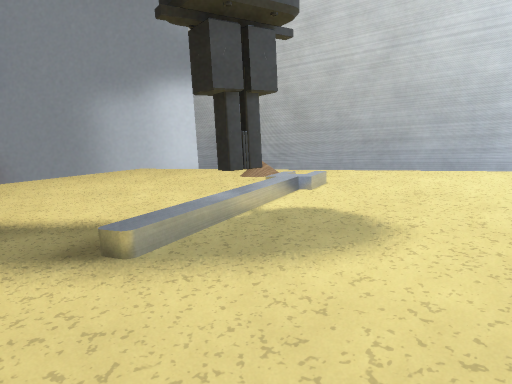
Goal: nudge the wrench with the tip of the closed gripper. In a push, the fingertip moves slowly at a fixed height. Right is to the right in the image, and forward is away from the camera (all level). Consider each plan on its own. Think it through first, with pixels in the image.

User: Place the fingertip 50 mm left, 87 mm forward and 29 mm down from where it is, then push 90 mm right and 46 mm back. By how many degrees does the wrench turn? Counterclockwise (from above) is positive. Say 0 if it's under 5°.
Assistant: Center of mass: (255, 193)
Path: (193, 195) to (293, 198)
Looking along the push, its line passes 14 mm right of the center of mass.
Pushing on the right turns it counterclockwise.
Answer: 24

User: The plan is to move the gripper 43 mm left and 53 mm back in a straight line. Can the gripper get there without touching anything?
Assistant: Path of the gripper's tip: (240, 169) to (155, 181)
Height above the table: 36 mm to 36 mm
Nothing is in the way.
Answer: Yes.

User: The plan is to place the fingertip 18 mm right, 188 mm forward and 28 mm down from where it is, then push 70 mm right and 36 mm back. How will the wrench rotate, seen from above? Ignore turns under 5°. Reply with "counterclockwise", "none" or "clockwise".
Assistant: Center of mass: (255, 193)
Path: (263, 178) to (326, 179)
Looking along the push, its line passes 107 mm left of the center of mass.
Pushing on the left turns it clockwise.
Answer: clockwise

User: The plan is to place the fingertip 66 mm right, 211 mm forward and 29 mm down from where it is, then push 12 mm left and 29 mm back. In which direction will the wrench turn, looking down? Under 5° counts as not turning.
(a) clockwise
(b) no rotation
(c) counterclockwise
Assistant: Center of mass: (255, 193)
Path: (300, 175) to (293, 178)
Looking along the push, its line passes 1 mm right of the center of mass.
That leaves almost no lever to turn it.
Answer: b

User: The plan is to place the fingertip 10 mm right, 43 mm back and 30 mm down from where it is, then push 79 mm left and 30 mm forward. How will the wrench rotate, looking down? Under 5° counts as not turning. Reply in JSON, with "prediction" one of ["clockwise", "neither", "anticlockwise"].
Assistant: Center of mass: (255, 193)
Path: (257, 226) to (138, 221)
Looking along the push, its line passes 106 mm left of the center of mass.
Pushing on the left turns it clockwise.
Answer: {"prediction": "clockwise"}
